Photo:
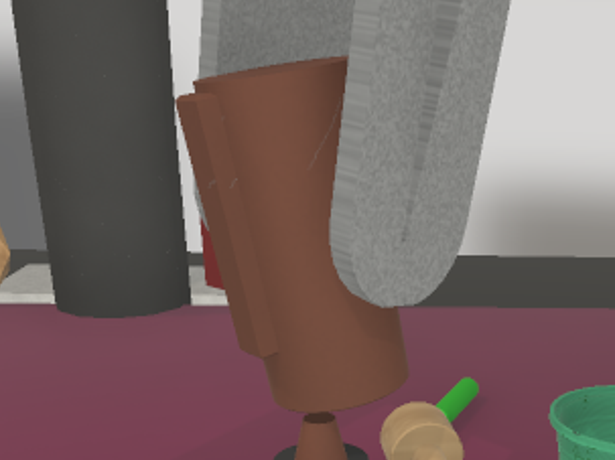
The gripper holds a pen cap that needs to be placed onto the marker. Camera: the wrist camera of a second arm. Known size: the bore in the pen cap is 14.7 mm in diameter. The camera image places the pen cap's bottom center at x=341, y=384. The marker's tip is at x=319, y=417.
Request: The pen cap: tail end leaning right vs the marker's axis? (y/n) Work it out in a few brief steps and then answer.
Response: Bottom at x=341, y=384
30 mm back along its center line: x=291, y=153
If it were straight, that would be at x=334, y=149
The difference has a component of 42.4 px left
At about 8.5 px/mm, that's 42.4 / 8.5 = 5.0 mm
Its tail end leans asin(5.0 / 30) = 10° that way, so its bottom points right
=> no
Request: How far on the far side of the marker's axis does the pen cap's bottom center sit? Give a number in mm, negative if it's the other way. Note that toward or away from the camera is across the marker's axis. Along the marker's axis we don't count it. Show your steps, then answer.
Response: Bottom at x=341, y=384, marker at x=319, y=417
Gap along the axis ≈ 2.5 mm
Pushed straight on, it lands at x=342, y=402
Its miss has a component of 14.9 px to the far side
Scale that way ≈ 2.78 px/mm
Offset = 14.9 / 2.78 = 5.4 mm
=> 5.4
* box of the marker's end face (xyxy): [302, 411, 335, 424]
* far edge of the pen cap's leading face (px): x=339, y=361
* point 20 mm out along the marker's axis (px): x=312, y=263
